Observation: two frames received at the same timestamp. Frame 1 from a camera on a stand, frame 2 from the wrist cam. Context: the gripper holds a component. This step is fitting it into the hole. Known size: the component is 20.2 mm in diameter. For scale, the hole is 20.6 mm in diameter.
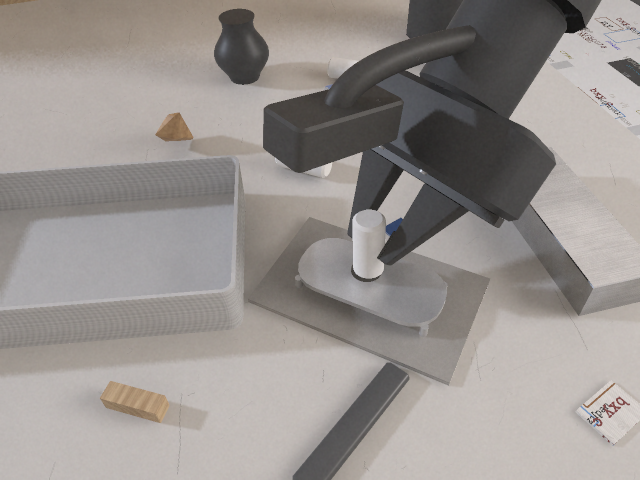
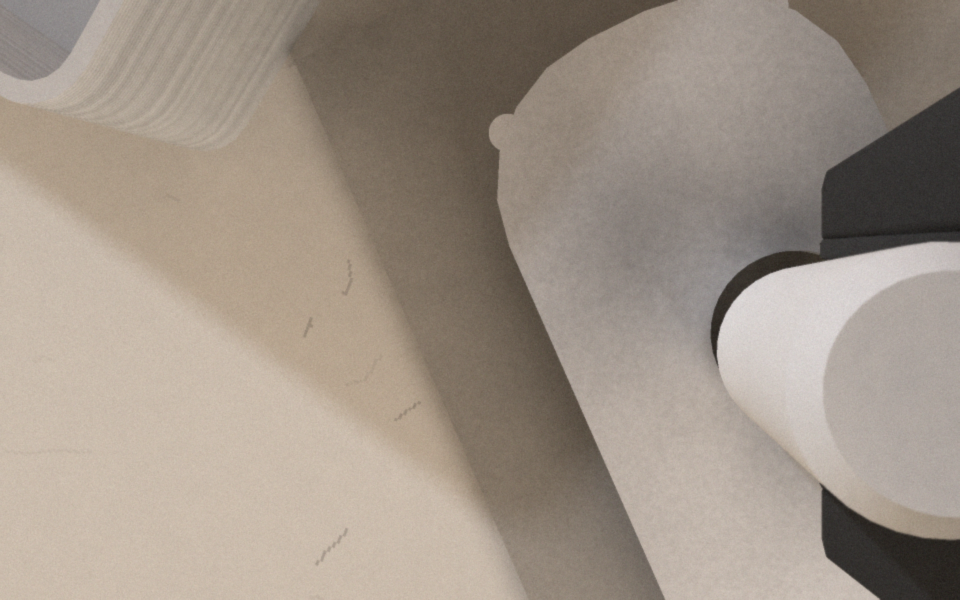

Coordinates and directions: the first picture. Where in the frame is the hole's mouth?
[366, 270]
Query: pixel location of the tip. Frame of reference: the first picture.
[368, 269]
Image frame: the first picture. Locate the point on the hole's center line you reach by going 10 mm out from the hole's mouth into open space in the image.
[366, 260]
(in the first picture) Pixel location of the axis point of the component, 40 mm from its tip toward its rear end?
[369, 224]
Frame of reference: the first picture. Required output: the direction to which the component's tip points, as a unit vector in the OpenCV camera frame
[0.05, 0.71, 0.70]
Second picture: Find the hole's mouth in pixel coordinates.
[796, 333]
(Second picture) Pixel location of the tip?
[801, 351]
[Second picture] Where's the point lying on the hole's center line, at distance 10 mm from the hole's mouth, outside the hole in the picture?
[815, 340]
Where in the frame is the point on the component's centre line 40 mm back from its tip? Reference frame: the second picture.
[925, 385]
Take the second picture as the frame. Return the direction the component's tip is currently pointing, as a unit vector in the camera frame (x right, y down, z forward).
[0.17, 0.00, 0.98]
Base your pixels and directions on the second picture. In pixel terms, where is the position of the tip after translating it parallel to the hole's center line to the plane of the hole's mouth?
[797, 348]
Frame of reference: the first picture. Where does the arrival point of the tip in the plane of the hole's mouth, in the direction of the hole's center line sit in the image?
[368, 271]
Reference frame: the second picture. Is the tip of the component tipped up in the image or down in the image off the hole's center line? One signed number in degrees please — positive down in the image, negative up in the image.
2
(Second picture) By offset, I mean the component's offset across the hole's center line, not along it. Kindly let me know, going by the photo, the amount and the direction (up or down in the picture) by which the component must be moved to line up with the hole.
Up, 1.9 mm
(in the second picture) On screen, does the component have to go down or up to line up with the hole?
Up
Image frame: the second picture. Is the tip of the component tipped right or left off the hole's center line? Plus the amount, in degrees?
0°
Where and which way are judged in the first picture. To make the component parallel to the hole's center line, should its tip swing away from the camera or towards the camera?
Away
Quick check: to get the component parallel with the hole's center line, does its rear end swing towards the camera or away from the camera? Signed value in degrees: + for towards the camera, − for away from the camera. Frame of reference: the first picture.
2
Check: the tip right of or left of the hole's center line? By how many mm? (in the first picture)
Right, 1.4 mm
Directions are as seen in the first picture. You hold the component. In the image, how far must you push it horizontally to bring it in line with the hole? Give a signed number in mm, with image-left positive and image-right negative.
+1.4 mm
